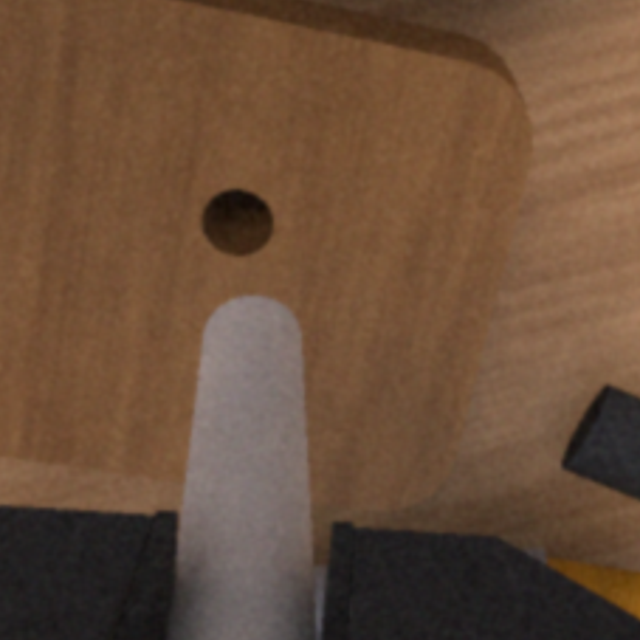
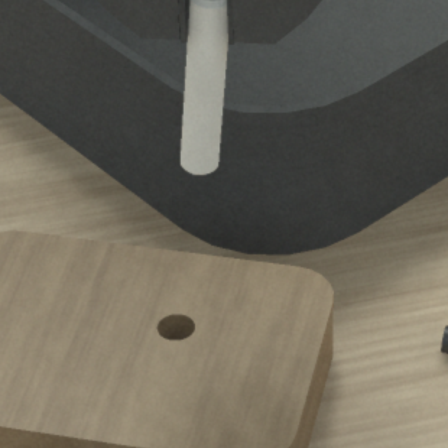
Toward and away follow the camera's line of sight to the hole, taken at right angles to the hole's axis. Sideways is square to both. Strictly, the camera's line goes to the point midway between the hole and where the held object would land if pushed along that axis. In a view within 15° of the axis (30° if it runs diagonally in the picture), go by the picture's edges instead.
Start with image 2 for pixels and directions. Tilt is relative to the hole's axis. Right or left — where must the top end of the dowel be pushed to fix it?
It must be pushed to the left.
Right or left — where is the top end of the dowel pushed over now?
It is pushed over to the right.
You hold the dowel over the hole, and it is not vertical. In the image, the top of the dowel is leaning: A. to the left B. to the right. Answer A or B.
B
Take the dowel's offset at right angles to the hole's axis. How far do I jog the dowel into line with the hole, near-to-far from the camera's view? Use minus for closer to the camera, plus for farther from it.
-4.4 mm
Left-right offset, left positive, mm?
-6.7 mm
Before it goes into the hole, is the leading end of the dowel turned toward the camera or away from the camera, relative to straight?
away
